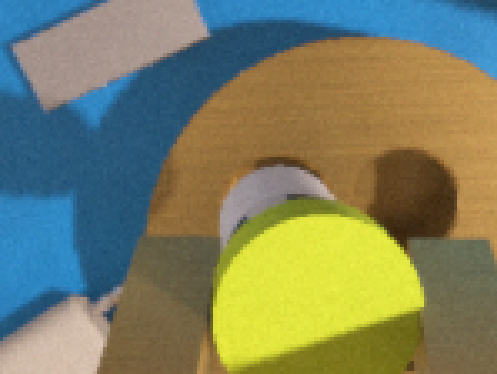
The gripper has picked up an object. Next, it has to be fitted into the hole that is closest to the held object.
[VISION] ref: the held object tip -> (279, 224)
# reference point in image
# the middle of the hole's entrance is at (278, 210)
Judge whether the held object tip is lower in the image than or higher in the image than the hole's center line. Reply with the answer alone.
higher
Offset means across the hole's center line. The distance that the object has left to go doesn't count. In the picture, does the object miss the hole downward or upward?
It misses upward in the picture.
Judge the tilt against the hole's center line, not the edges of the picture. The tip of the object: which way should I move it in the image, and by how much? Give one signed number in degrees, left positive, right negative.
-8°
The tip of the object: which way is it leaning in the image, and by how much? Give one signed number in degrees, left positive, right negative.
8°
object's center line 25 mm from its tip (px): (291, 253)
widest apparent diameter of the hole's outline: 106 px
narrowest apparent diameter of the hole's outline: 103 px
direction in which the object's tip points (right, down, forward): [-0.16, -0.27, 0.95]
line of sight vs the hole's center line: 11°
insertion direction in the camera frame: [-0.02, -0.27, 0.96]
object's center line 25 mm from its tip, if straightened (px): (273, 252)
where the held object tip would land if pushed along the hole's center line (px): (286, 188)
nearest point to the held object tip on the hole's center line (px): (269, 251)
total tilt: 8°
